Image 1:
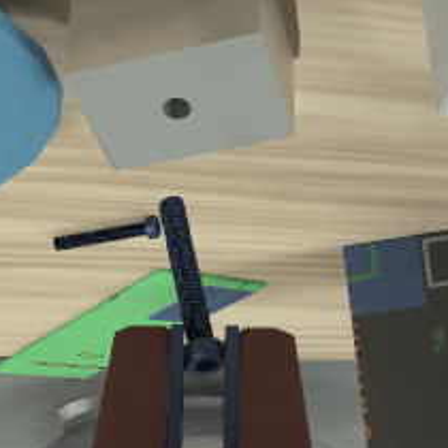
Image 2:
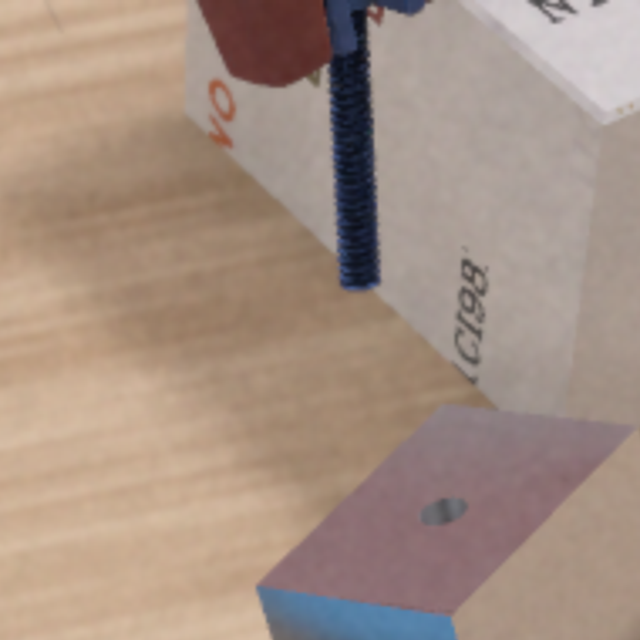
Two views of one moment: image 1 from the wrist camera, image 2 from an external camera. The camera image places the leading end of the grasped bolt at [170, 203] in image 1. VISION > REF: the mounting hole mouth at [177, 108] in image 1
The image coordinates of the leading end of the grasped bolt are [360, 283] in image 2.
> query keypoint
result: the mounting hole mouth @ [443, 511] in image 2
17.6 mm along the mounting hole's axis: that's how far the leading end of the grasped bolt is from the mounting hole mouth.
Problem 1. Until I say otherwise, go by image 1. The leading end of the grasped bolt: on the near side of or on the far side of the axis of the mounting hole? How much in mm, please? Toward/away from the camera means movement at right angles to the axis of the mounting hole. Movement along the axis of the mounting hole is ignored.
2.7 mm to the near side
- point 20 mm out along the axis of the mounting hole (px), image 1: [171, 235]

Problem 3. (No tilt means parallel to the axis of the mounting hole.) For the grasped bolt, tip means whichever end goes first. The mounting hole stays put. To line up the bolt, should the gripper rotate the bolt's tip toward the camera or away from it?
Rotate the tip 3° away from the camera.
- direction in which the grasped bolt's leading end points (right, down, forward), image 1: [-0.19, -0.85, 0.50]
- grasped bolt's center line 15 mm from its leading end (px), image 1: [194, 313]
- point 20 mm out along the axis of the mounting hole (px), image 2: [376, 260]
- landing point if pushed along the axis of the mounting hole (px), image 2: [419, 502]

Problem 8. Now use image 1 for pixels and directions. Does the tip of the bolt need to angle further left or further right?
Further right

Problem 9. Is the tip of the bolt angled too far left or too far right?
Too far left
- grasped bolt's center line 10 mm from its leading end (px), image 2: [352, 142]
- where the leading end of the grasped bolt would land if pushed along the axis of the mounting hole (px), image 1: [175, 92]

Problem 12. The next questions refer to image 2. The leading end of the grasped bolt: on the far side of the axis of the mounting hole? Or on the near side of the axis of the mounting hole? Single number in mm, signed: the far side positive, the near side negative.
2.2

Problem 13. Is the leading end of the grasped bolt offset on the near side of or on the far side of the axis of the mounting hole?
far side

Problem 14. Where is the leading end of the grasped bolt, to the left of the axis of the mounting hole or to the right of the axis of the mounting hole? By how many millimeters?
1.5 mm left
